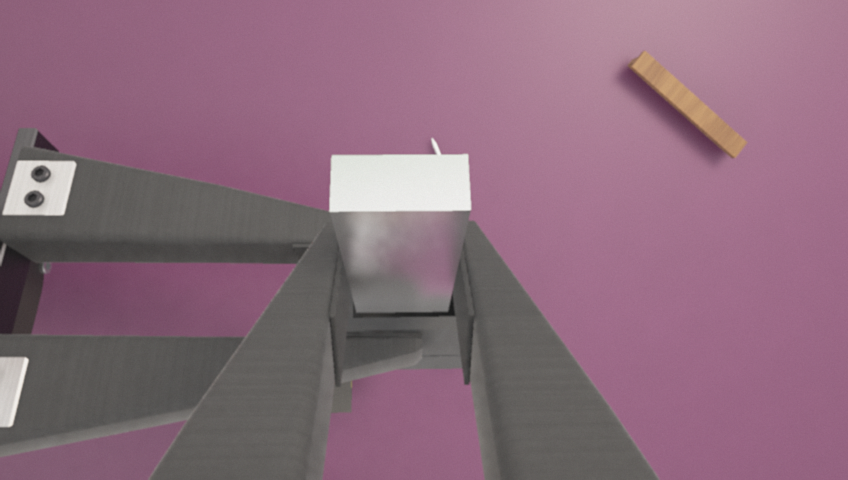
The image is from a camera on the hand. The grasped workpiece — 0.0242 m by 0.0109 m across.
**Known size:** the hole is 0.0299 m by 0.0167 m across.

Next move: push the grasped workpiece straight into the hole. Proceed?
Yes. It's lined up and straight, so push it straight in.
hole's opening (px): [409, 287]
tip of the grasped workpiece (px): [402, 292]
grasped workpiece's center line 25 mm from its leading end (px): [401, 259]
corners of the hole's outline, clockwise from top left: [354, 258], [463, 257], [465, 316], [352, 317]
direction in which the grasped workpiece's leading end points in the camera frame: [-0.02, 0.37, 0.93]
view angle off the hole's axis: 18.4 degrees

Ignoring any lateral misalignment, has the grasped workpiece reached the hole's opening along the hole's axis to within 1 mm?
yes
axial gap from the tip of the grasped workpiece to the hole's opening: 0.2 mm
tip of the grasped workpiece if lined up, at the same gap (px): [409, 286]
